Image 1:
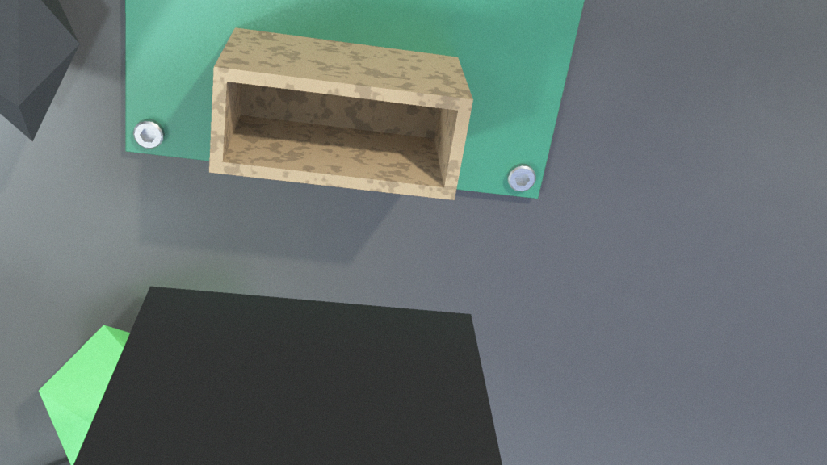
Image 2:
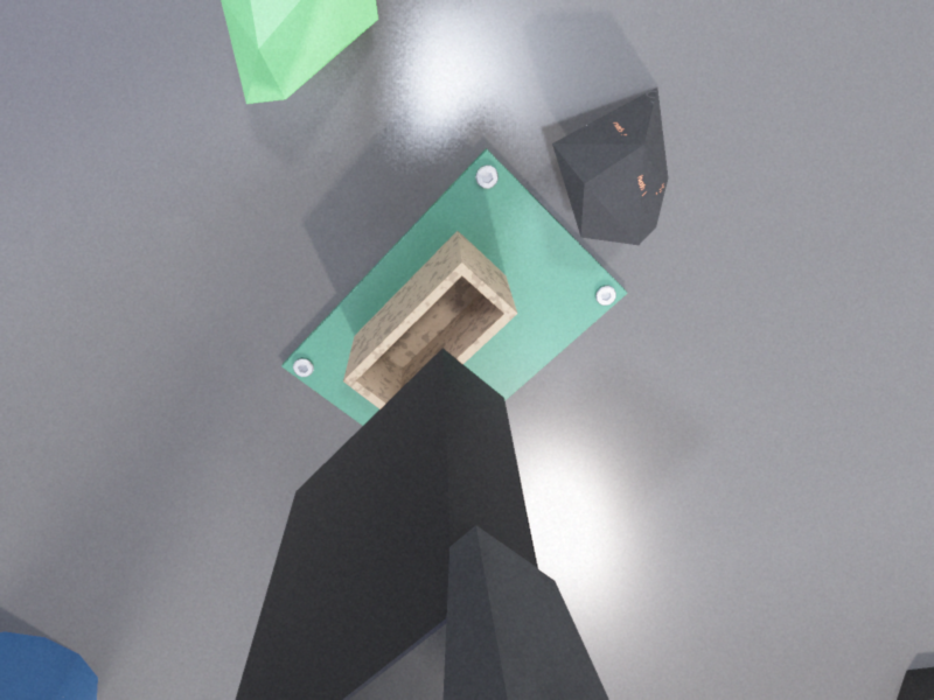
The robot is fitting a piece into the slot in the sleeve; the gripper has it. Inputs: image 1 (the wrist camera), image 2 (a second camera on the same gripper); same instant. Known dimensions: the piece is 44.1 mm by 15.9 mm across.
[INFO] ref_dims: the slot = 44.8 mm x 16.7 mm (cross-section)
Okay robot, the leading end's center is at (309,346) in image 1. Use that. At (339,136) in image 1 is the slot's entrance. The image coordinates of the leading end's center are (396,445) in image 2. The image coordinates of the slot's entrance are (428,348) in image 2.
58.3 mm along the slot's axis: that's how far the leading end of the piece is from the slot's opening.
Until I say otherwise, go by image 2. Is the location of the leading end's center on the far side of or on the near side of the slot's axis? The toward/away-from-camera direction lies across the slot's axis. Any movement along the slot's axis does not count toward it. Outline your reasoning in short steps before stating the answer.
Image 2: leading end at (396,445), slot at (428,348)
Image 1: leading end at (309,346), slot at (339,136)
Let g be the gap along the axis, d the offset away from image 2's camera, and s the offset to the right in image 2
s ≈ -6.5 mm
In image 2 it looks 19.2 mm out along the axis: 0.45 g + 0.89 d + 0.04 s = 19.2
In image 1 it looks 30.0 mm out along the axis: 0.36 g - 0.57 d - 0.74 s = 30.0
Solving: g = 58.1 mm, d = -7.5 mm
Final answer: near side
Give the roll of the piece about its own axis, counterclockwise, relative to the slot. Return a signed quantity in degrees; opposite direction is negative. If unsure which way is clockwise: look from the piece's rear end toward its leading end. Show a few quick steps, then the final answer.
Across its leading end, its midline runs from (365,422) to (427,466)
Matched to the slot, that would run from (365,422) to (426,466)
So it's rolled about 1° counterclockwise
Final answer: +1
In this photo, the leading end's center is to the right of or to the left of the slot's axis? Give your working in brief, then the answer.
Leading end at (396,445), slot at (428,348)
Gap along the axis ≈ 58.3 mm
Pushed straight in, it lands at (406,322)
Its miss has a component of 23.0 px left
Scale that way ≈ 3.54 px/mm
Offset = 23.0 / 3.54 = 6.5 mm
Final answer: left
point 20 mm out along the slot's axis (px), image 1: (336,176)
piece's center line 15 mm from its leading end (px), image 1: (302,415)
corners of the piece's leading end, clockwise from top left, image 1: (150,285), (470,312), (453,403), (150,380)
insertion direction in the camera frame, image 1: [-0.05, -0.46, 0.89]
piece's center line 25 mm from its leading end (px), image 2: (389,536)
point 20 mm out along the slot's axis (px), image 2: (428,383)
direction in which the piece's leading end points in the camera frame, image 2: [-0.05, -0.46, 0.89]
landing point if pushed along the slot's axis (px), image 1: (325,181)
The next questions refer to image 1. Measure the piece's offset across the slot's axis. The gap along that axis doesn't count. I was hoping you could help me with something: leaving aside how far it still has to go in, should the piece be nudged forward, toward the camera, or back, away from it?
forward
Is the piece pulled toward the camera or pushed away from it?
pushed
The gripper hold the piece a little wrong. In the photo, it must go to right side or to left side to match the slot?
Right side
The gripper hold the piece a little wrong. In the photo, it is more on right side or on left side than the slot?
Left side
